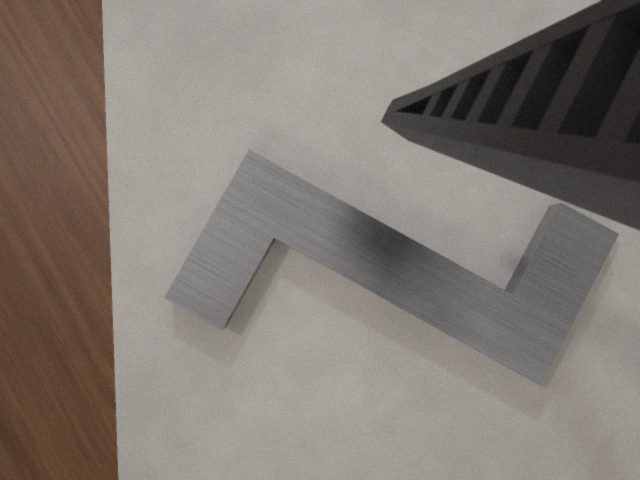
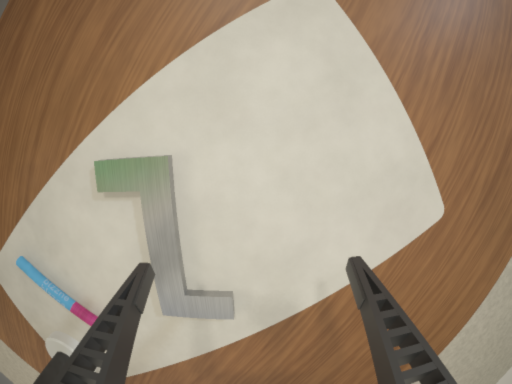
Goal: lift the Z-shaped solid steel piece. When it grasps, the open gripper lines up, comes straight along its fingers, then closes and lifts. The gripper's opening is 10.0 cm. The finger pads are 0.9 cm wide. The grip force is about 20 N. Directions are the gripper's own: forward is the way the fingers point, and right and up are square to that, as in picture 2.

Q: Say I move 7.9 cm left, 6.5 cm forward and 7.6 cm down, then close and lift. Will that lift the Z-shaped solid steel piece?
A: Yes.
